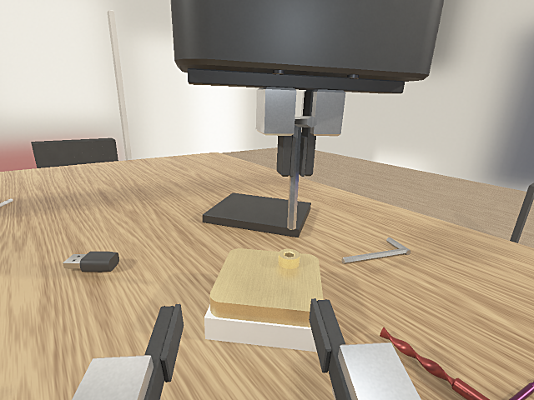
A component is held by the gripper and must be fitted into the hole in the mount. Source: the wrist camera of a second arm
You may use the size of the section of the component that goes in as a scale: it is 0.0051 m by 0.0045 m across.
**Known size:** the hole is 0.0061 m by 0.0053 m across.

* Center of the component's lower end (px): (291, 228)
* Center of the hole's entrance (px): (289, 254)
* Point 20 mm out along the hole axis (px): (291, 223)
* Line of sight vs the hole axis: 60°
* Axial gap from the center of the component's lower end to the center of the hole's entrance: 17 mm
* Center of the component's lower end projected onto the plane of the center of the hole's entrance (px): (289, 254)
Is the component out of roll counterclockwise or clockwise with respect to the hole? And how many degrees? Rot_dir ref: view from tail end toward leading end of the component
Hard to tell from this view: somewhere between 7° counterclockwise and 59° counterclockwise. I'd look again from closer, or from another side.
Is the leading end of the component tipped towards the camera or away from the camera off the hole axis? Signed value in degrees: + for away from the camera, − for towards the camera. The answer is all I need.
-4
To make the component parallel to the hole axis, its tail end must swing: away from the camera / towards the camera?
Towards
